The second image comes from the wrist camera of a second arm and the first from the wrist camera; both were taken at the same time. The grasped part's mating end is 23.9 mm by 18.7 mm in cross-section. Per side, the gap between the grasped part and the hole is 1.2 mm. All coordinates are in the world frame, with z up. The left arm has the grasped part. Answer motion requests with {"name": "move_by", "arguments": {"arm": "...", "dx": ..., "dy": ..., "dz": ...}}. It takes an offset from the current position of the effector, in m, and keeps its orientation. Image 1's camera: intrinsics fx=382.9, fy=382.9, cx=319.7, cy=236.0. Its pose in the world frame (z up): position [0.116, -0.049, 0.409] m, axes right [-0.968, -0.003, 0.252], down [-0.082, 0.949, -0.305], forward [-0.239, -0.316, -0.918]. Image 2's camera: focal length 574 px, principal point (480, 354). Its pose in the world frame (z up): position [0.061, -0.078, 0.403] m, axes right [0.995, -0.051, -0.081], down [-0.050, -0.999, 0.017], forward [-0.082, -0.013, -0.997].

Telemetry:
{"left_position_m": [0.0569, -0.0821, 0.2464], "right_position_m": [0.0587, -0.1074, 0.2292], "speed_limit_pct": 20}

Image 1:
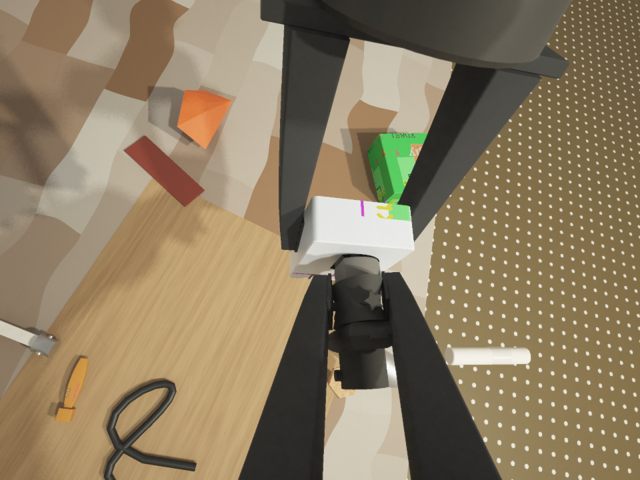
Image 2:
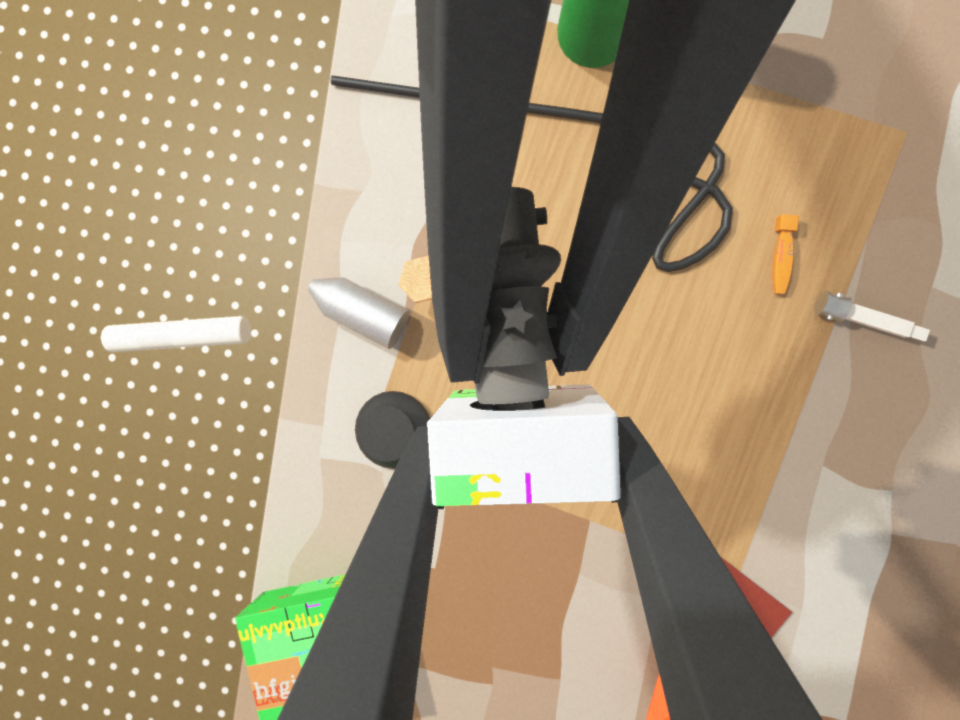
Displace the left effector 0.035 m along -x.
{"name": "move_by", "arguments": {"arm": "left", "dx": -0.0350, "dy": 0.0000, "dz": 0.0000}}
